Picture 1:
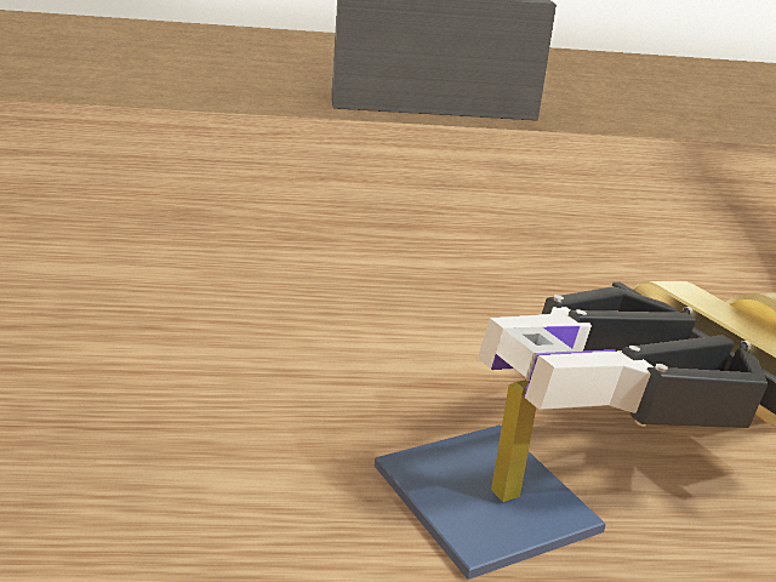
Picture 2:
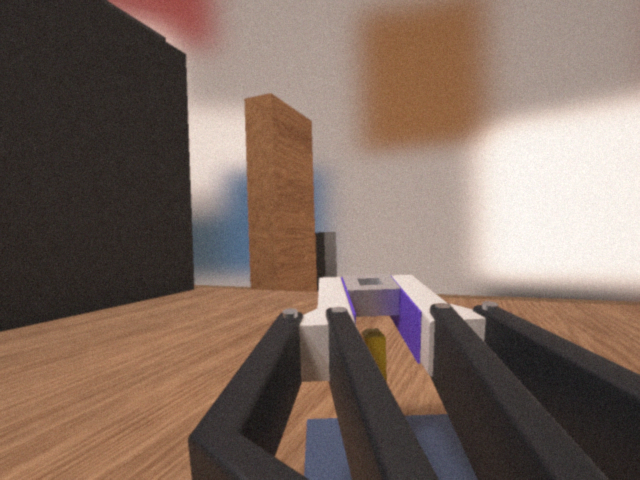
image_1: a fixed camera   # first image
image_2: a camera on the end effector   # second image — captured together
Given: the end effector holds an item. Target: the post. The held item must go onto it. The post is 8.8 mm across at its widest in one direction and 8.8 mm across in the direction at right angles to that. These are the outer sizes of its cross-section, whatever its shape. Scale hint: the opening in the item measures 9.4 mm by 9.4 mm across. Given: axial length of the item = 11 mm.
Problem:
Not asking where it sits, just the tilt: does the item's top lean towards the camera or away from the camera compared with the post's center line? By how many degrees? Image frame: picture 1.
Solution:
7° away

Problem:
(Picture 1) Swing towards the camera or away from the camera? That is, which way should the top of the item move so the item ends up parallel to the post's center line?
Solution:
Towards

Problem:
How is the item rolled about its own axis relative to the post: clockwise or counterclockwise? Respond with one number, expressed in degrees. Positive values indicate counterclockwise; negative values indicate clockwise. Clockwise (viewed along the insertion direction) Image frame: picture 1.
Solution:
1

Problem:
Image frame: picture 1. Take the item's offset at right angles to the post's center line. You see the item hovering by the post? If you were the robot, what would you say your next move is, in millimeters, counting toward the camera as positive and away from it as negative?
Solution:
-0.9 mm

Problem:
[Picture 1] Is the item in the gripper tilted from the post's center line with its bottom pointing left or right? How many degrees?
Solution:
7° left

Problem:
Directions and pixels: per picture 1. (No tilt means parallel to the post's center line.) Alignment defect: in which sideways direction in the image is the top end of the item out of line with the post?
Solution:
Right
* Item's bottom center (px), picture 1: (530, 364)
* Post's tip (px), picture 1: (524, 383)
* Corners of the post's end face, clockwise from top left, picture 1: (516, 382), (526, 379), (533, 385), (523, 388)
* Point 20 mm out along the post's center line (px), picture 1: (532, 340)
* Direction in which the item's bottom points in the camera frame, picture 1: [-0.23, 0.91, 0.36]
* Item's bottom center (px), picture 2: (369, 306)
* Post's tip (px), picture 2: (373, 329)
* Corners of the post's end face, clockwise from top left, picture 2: (366, 328), (377, 328), (380, 331), (368, 331)
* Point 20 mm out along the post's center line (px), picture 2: (371, 282)
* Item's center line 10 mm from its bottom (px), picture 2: (369, 284)
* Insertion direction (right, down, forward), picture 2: [0.03, 1.00, 0.02]
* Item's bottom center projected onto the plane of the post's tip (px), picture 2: (370, 329)
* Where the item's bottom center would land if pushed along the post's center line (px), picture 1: (526, 385)
